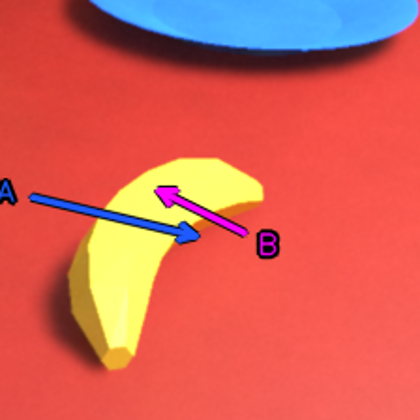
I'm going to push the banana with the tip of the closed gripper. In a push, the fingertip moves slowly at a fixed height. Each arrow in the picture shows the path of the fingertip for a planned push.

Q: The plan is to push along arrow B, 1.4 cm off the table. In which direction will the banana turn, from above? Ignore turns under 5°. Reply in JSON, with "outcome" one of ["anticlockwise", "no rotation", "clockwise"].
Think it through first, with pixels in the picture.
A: The push goes from (244, 232) to (159, 190).
In the picture, it goes mostly left.
The center of mass is at (151, 233).
The push's line passes above the center of mass.
Pushing left, above the center of mass, turns it counterclockwise.
Answer: {"outcome": "anticlockwise"}
